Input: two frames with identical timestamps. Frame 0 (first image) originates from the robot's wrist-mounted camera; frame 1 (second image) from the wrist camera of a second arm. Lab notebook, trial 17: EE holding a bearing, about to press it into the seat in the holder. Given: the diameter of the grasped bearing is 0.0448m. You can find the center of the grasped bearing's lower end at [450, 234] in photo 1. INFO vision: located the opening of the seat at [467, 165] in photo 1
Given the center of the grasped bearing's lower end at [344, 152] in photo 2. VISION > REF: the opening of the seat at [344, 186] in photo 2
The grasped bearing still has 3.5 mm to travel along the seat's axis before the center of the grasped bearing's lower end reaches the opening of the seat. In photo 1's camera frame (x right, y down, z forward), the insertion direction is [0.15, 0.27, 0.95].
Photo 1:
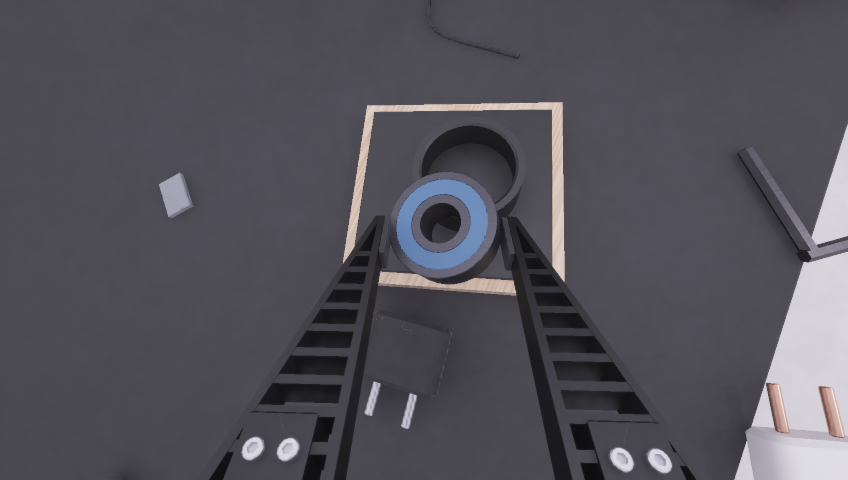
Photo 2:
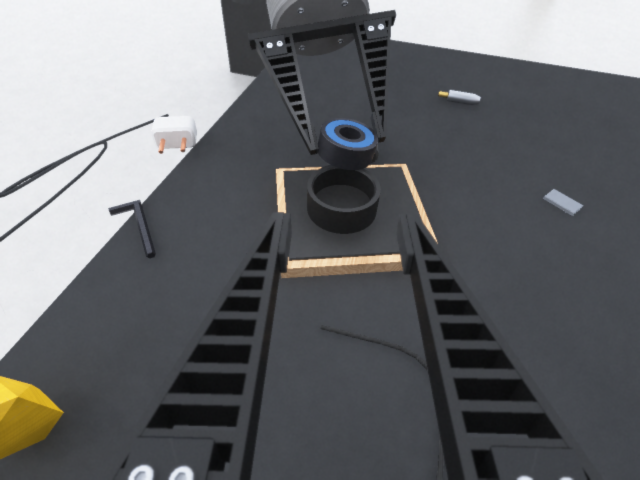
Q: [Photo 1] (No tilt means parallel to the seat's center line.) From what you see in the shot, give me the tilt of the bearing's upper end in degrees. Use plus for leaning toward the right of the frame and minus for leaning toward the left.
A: -8.6°
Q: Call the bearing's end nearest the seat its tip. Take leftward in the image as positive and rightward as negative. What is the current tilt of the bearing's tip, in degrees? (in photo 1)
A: -8.6°
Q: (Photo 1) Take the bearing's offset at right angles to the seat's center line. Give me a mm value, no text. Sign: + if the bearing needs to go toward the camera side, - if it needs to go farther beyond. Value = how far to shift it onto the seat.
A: -34.3
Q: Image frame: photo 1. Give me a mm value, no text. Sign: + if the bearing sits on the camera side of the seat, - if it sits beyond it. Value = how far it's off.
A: 34.3
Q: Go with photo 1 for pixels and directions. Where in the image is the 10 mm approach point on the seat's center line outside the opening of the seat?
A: [467, 155]
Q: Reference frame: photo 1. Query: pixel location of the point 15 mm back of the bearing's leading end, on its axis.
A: [441, 224]
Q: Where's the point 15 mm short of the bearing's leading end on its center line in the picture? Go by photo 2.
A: [349, 136]
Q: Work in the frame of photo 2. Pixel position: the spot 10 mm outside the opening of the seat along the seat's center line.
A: [345, 175]
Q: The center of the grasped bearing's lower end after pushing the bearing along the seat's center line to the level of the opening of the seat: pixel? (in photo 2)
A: [344, 156]
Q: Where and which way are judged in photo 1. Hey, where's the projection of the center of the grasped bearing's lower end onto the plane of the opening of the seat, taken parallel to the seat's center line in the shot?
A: [450, 236]
